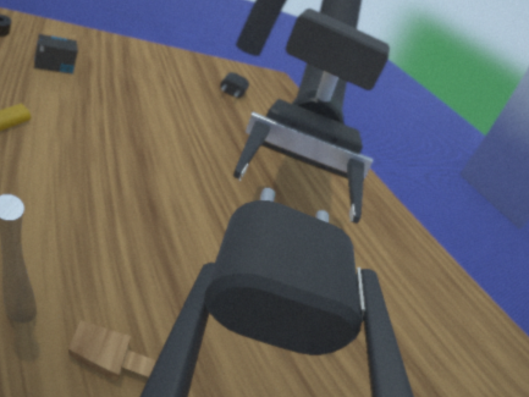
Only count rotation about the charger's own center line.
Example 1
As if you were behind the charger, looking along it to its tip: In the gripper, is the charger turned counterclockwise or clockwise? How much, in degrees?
clockwise, 25°
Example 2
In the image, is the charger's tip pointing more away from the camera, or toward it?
away
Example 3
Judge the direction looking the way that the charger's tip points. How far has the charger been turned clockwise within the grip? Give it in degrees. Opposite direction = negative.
25
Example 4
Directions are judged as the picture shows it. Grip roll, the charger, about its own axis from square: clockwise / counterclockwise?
clockwise
